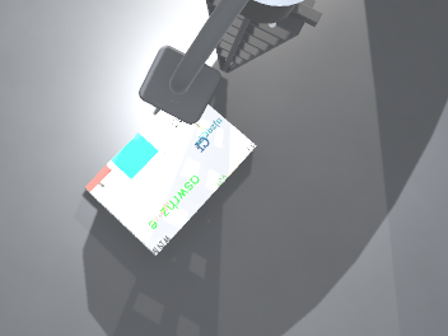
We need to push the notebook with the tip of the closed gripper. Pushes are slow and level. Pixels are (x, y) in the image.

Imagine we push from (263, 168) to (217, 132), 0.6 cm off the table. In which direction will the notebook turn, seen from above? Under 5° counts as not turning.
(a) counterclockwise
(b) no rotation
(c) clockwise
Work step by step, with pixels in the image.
In the image, it goes mostly left.
The center of mass is at (171, 167).
The push's line passes above the center of mass.
Pushing left, above the center of mass, turns it counterclockwise.
Answer: a
